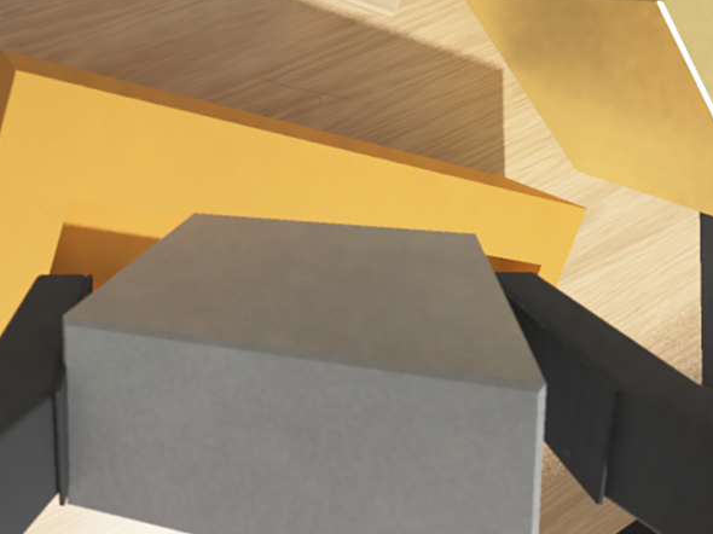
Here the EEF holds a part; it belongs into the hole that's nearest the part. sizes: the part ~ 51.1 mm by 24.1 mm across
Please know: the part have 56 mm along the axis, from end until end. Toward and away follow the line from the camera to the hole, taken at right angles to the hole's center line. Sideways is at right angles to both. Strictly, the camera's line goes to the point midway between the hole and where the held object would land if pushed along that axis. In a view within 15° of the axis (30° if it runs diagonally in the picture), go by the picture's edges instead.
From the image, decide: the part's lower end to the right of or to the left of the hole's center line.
right

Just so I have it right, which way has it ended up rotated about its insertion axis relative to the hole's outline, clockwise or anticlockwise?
Anticlockwise

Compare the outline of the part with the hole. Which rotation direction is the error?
Counterclockwise

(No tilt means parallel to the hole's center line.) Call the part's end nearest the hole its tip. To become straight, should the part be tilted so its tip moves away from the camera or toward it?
It should be tilted so its tip moves toward the camera.

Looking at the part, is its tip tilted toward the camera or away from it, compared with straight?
away

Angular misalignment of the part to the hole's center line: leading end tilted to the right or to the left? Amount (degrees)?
right, 23°

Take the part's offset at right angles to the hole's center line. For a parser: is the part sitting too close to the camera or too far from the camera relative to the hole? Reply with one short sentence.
It is too close to the camera.

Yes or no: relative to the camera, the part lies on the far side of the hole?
No
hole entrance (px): (155, 264)
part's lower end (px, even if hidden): (324, 283)
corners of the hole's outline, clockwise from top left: (69, 199), (258, 231), (230, 321), (41, 301)
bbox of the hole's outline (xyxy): [41, 199, 258, 321]

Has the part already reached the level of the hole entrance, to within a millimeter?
no
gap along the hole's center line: 50.6 mm
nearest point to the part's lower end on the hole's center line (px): (240, 381)
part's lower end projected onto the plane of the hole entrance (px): (217, 195)
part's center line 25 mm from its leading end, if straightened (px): (414, 358)
